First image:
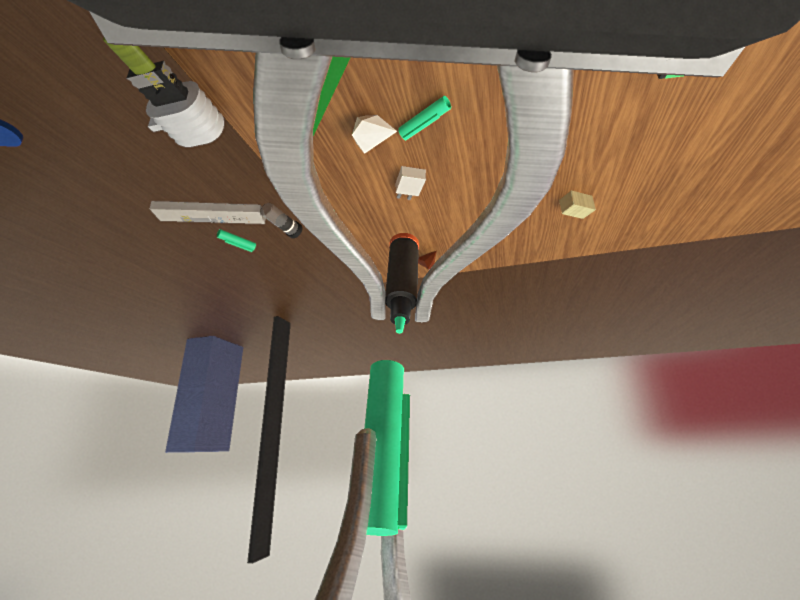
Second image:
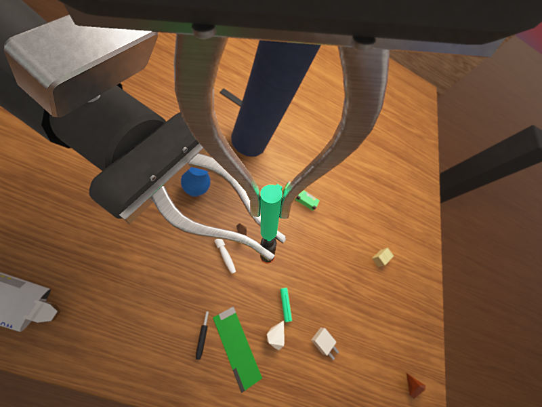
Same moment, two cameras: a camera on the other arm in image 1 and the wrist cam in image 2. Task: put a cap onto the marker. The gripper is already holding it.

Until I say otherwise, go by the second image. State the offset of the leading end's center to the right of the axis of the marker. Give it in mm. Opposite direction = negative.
-1
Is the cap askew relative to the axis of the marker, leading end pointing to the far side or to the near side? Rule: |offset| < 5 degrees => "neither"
neither
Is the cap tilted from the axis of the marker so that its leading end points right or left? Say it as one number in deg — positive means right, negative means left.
0
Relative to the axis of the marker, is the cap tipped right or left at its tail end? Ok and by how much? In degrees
0 degrees
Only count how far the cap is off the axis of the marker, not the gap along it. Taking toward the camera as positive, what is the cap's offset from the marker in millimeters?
4 mm
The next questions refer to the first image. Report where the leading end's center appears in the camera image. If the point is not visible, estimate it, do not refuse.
(387,368)
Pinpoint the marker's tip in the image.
(399,331)
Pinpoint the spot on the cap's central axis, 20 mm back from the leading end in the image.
(383,425)
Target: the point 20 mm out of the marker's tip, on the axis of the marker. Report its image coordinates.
(396,381)
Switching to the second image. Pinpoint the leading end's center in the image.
(268,232)
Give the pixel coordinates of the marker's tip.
(269,235)
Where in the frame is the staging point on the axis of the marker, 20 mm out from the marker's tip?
(270,224)
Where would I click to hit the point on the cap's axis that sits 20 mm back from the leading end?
(269,218)
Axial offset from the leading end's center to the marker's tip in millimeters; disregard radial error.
15 mm
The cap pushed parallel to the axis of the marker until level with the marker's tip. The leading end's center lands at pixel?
(268,240)
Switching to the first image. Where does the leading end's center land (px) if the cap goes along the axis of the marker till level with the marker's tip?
(389,332)
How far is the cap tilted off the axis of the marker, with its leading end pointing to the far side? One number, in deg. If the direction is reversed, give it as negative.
1
